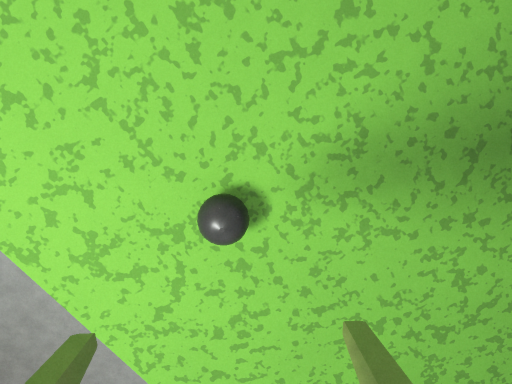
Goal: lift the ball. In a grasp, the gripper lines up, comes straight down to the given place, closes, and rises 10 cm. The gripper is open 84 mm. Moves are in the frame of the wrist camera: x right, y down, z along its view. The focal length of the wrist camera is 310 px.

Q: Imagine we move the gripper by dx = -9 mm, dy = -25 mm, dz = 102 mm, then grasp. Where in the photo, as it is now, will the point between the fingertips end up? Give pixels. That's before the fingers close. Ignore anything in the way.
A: (225, 227)

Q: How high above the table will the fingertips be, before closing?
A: 34 mm

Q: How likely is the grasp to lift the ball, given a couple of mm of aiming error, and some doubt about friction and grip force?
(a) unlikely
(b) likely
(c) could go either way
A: a
